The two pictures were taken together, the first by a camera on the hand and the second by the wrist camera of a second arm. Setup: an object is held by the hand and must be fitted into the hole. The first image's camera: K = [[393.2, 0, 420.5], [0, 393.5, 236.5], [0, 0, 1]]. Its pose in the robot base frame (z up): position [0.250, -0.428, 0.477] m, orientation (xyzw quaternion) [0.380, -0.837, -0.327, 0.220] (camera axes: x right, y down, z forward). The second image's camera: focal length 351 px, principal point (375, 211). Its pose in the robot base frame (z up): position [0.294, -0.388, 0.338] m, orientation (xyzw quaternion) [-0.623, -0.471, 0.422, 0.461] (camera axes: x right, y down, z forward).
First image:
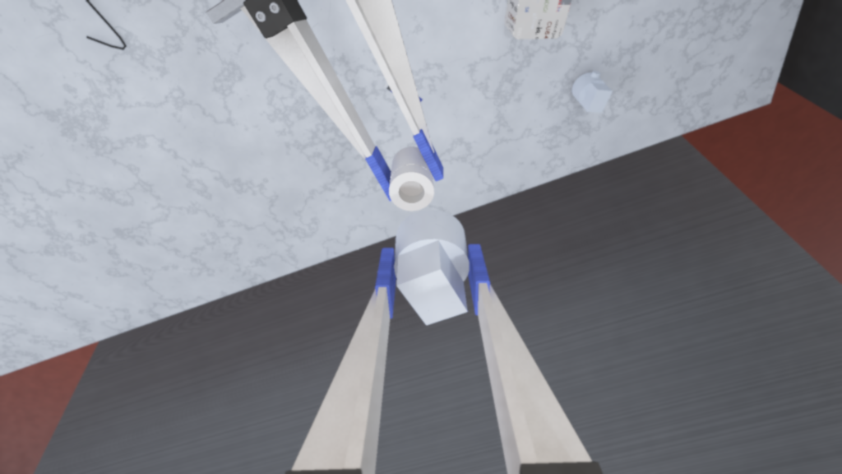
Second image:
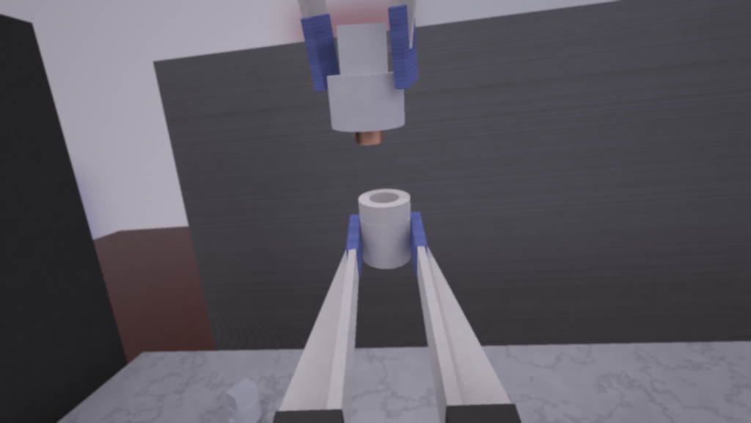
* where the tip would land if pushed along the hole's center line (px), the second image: (372, 191)
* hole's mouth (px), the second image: (384, 197)

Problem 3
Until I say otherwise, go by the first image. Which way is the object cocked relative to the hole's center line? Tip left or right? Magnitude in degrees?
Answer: 0.0°
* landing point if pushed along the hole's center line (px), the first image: (428, 202)
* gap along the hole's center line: 25.3 mm
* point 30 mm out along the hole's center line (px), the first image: (410, 223)

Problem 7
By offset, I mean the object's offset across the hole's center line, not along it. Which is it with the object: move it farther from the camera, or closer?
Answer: Move it closer to the camera, 6.6 mm.

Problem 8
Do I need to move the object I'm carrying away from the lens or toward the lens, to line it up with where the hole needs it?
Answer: I need to move it toward the lens.
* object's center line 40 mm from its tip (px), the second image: (363, 51)
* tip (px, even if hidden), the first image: (430, 228)
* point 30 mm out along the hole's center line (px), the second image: (381, 135)
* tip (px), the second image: (369, 141)
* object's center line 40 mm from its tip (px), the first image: (432, 283)
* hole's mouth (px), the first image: (411, 192)

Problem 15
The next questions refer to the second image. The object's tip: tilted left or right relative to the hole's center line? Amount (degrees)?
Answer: 0.0°
